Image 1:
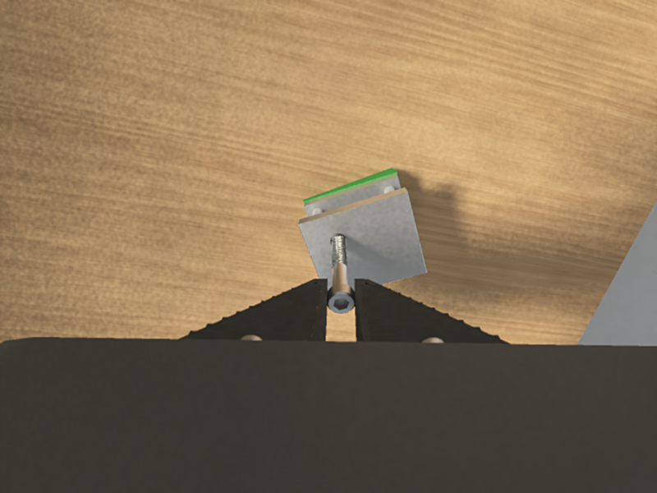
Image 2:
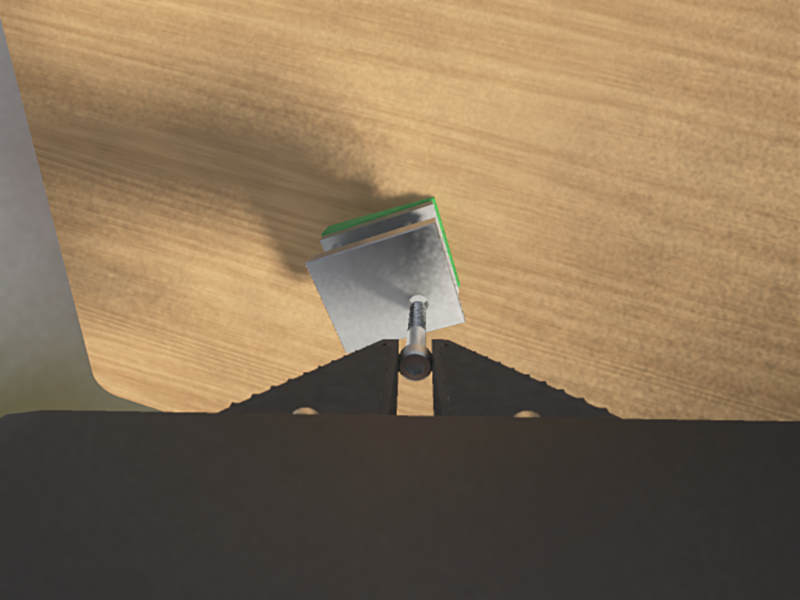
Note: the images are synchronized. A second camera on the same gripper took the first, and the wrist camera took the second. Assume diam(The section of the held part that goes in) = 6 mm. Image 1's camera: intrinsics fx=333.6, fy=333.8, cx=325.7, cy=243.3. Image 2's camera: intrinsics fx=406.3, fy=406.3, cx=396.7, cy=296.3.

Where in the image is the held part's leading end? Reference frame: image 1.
(338, 241)
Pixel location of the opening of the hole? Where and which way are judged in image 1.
(338, 241)
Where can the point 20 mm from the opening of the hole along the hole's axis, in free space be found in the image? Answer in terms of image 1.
(338, 262)
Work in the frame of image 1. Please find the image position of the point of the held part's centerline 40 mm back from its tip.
(341, 302)
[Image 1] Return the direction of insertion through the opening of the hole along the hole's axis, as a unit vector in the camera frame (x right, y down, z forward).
[0.04, -0.42, 0.91]
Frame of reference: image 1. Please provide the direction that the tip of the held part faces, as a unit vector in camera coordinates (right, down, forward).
[0.02, -0.50, 0.87]
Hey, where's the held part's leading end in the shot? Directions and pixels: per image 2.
(417, 308)
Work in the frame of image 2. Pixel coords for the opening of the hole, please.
(418, 304)
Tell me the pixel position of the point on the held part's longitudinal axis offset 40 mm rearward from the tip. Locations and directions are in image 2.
(415, 365)
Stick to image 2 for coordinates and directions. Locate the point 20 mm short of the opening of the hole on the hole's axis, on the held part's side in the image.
(418, 333)
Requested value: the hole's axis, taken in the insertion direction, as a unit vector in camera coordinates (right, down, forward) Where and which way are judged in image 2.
[0.04, -0.44, 0.90]
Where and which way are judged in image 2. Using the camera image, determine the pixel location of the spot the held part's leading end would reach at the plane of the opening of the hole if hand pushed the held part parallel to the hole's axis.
(417, 305)
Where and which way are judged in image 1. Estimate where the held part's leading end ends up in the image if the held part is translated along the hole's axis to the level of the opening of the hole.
(338, 239)
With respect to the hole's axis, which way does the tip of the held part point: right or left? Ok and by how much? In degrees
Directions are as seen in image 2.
right, 1°
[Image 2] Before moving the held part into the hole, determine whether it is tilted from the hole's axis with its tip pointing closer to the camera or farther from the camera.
farther
